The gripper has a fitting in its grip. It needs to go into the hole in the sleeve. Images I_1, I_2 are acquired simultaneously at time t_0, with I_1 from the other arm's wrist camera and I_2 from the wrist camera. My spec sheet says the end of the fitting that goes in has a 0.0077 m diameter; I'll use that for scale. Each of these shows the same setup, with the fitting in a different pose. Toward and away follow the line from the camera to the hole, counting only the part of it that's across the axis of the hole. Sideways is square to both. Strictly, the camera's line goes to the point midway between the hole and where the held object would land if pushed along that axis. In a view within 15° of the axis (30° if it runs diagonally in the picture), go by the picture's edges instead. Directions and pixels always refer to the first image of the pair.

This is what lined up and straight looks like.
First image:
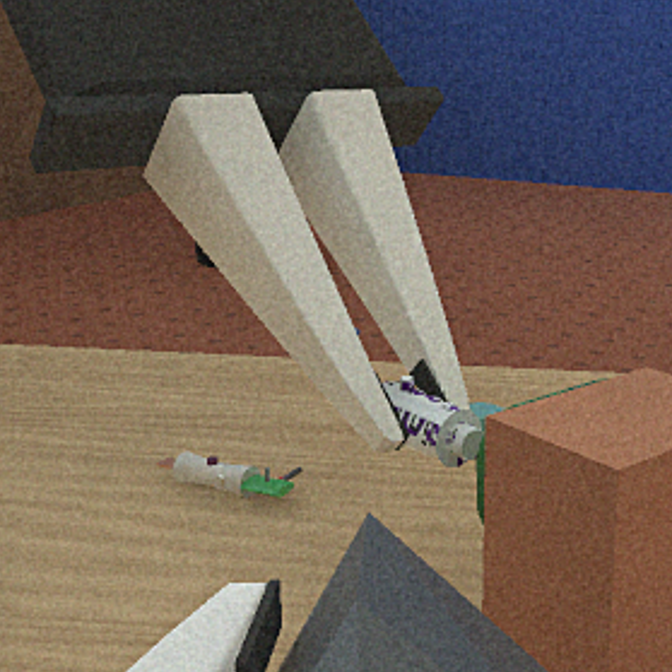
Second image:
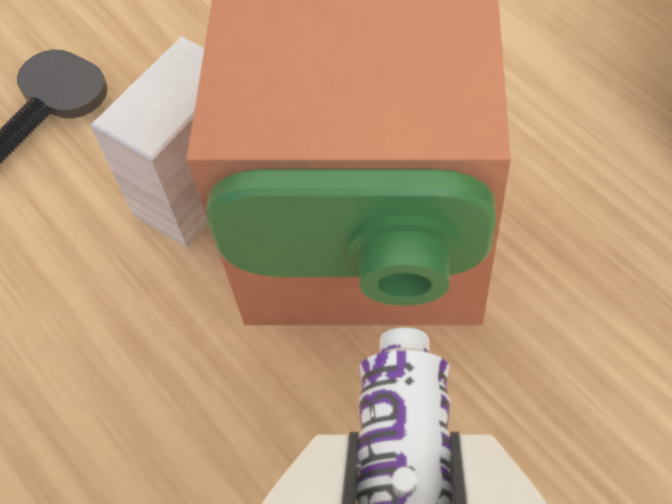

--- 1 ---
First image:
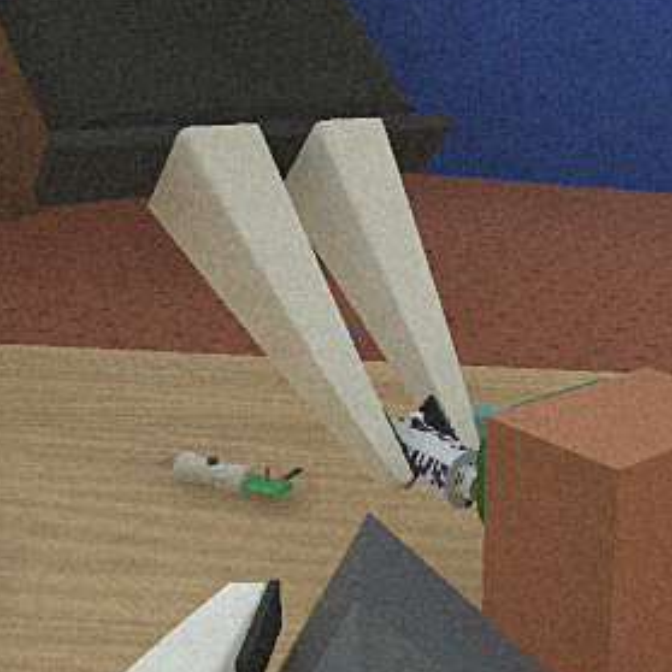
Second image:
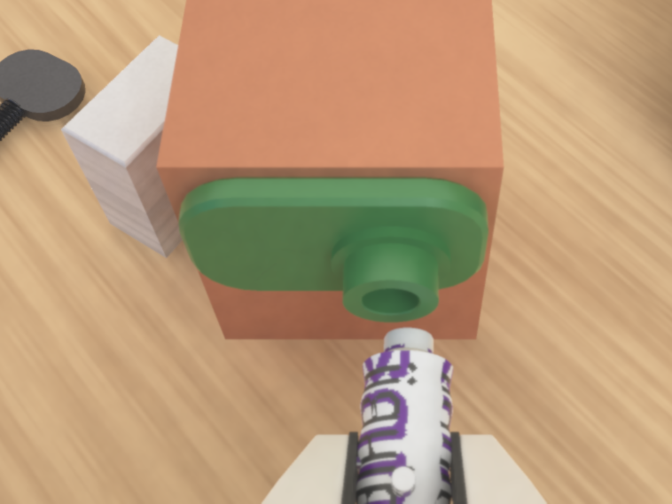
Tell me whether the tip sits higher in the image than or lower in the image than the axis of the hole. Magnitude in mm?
lower, 7.6 mm
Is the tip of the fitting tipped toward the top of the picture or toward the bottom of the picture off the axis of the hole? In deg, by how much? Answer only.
down, 1.3 degrees
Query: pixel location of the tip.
(482, 486)
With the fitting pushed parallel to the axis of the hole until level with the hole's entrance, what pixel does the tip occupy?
(490, 490)
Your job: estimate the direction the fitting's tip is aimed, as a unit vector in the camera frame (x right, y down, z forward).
[0.65, 0.20, -0.73]

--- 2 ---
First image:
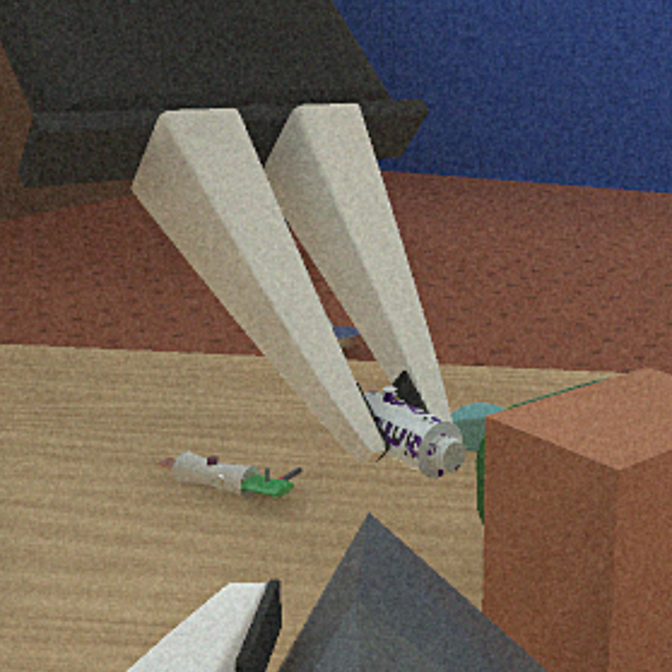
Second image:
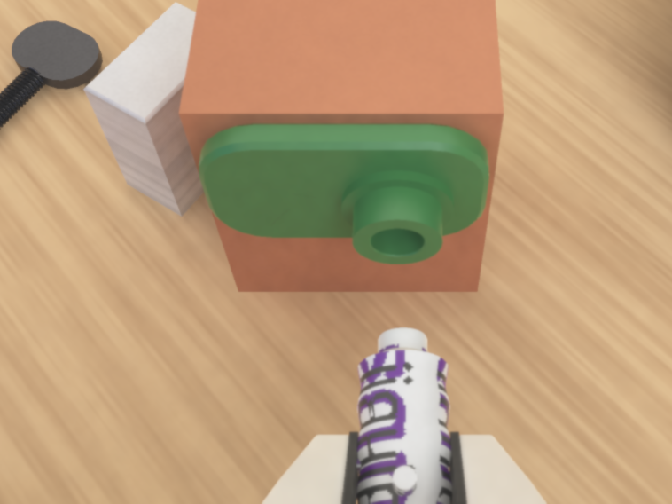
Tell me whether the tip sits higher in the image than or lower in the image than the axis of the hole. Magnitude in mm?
lower, 4.2 mm
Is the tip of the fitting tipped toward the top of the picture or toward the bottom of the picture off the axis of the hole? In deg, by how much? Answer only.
down, 0.3 degrees
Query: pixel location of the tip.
(454, 456)
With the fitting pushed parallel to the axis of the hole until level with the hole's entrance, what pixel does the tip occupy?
(497, 476)
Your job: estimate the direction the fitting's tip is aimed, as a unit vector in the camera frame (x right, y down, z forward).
[0.69, 0.20, -0.70]

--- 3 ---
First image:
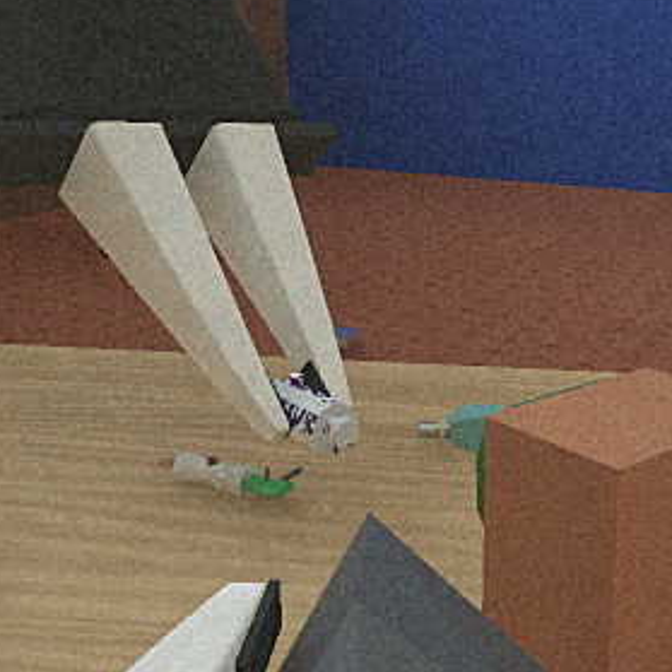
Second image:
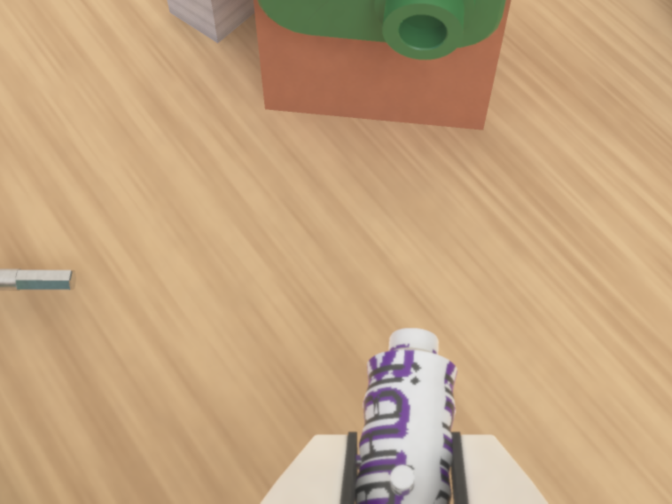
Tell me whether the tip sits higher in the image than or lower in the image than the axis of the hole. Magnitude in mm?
lower, 10.6 mm
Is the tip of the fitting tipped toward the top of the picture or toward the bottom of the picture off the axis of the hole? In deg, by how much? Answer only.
0.0 degrees
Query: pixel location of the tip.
(346, 434)
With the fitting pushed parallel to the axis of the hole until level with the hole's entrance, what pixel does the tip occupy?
(489, 505)
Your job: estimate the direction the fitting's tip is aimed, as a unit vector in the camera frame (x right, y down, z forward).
[0.68, 0.19, -0.71]

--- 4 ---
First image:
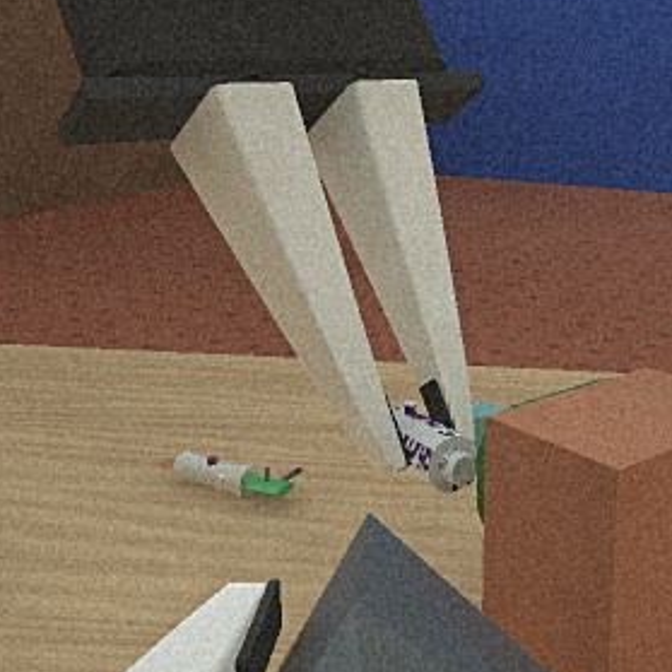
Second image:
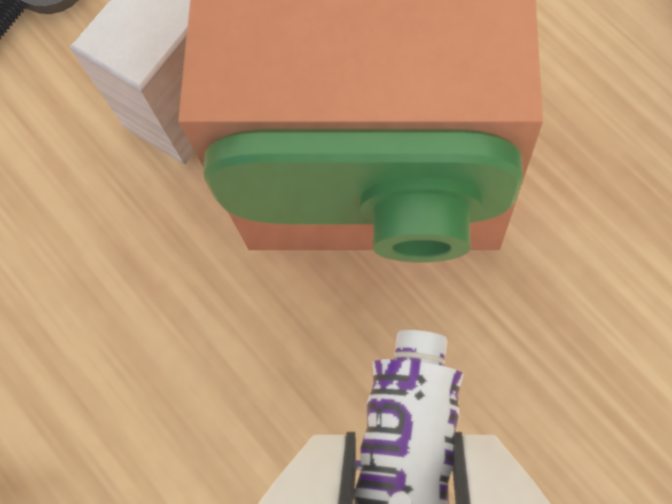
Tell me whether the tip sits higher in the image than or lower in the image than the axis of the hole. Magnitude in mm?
lower, 6.2 mm
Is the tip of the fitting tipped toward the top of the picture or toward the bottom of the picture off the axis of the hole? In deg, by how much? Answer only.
down, 2.9 degrees
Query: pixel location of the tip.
(465, 471)
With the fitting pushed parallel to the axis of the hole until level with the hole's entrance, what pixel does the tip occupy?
(499, 486)
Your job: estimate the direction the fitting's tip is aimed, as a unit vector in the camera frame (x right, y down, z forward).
[0.58, 0.18, -0.80]

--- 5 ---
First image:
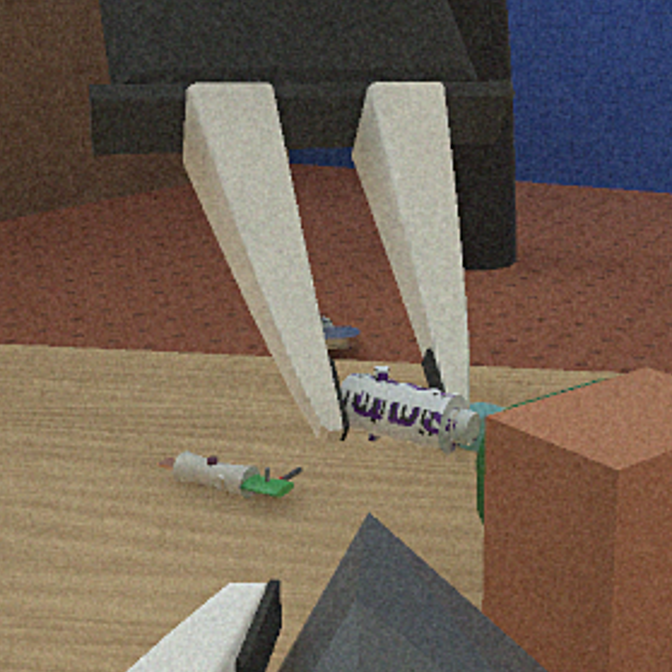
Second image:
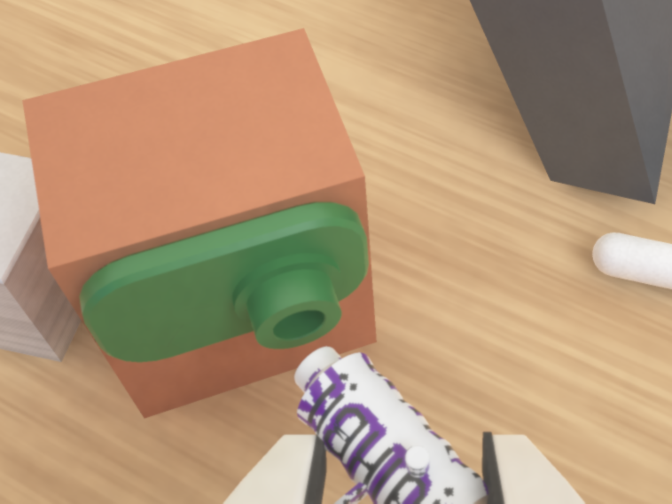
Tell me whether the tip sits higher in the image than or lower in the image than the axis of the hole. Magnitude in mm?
higher, 3.3 mm
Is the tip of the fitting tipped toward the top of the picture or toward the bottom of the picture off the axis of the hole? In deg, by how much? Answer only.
up, 8.8 degrees
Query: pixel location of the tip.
(473, 428)
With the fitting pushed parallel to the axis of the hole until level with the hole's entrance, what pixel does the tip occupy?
(500, 440)
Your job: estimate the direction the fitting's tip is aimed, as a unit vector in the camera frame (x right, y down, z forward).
[0.90, 0.16, -0.41]
